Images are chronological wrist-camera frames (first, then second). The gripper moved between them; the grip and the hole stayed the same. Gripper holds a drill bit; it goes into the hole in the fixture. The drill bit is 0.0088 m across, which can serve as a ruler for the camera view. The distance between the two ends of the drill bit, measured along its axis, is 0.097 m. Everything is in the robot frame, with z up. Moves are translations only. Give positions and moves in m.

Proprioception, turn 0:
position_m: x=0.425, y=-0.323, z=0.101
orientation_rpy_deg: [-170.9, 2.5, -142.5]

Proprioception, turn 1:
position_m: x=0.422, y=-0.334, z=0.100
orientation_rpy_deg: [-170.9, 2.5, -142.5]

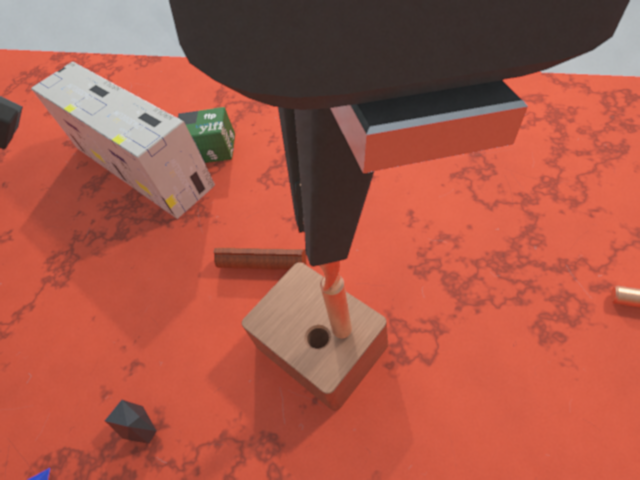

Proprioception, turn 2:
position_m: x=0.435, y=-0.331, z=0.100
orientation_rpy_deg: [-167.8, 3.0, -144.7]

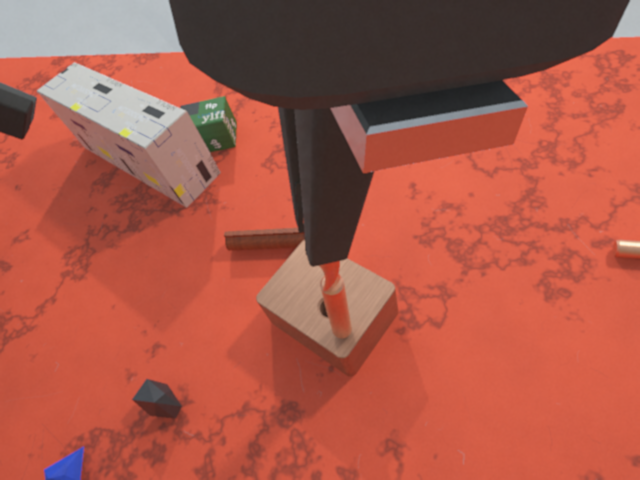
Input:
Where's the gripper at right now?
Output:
x=0.435, y=-0.331, z=0.100

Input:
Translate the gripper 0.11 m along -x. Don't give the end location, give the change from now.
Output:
x=-0.110, y=0.000, z=0.000

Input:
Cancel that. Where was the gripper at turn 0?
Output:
x=0.425, y=-0.323, z=0.101
